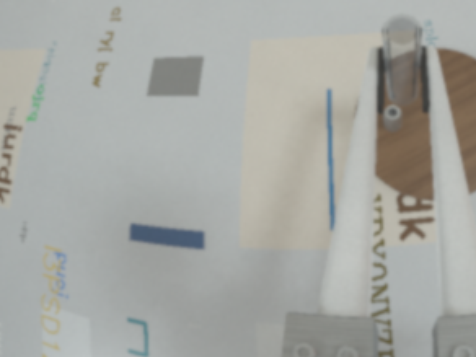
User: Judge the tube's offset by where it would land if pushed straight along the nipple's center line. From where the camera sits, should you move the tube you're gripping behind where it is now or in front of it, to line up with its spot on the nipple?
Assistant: Behind
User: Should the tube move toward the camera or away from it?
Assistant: away
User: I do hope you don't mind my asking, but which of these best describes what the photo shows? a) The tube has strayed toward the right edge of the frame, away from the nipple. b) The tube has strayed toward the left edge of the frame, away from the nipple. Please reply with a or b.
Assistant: a
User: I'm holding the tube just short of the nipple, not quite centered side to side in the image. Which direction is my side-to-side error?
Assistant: Rightward.
